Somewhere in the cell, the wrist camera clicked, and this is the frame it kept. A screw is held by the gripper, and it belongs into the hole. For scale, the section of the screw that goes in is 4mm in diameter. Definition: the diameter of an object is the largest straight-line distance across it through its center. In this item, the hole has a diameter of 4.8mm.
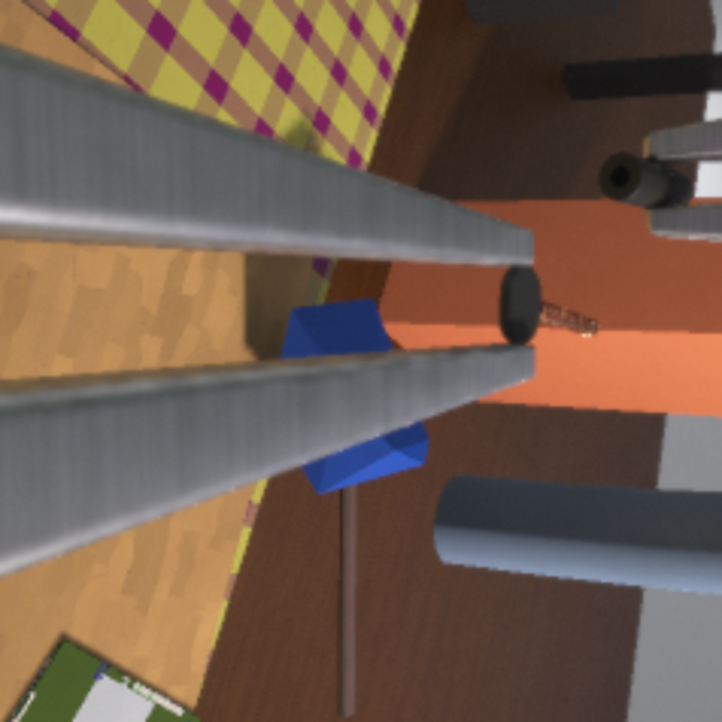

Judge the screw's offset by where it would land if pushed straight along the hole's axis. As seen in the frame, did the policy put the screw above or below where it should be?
Below
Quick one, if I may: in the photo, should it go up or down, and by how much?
Up, 33 mm
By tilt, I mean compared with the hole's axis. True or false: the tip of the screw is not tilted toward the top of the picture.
True
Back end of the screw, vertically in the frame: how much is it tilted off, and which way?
11°, up
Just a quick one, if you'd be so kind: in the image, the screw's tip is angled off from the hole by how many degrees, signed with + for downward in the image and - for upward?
+11°
